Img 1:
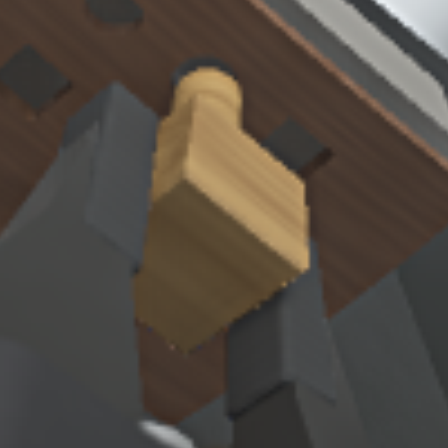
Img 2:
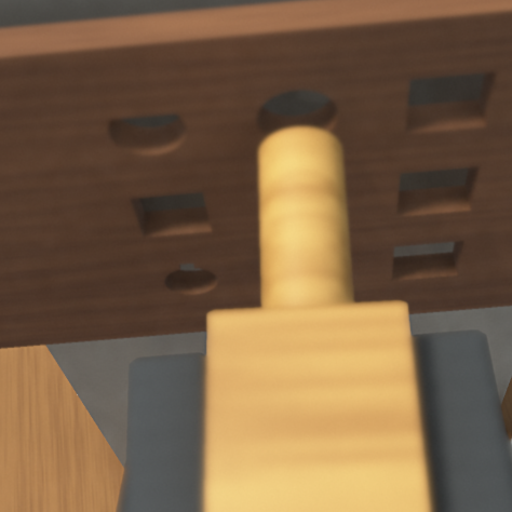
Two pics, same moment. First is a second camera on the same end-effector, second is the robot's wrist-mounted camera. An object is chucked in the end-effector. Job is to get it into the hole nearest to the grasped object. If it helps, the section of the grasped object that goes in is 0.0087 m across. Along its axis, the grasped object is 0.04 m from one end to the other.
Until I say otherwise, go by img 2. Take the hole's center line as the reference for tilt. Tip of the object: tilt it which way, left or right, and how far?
2° to the left
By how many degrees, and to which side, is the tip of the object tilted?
2° to the right
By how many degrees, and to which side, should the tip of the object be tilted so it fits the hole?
2° to the left
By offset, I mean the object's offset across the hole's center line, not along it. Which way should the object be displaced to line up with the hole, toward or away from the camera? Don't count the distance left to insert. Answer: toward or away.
away
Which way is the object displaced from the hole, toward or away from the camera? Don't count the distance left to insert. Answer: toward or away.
toward
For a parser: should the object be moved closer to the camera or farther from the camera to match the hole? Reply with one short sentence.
It should be moved farther from the camera.
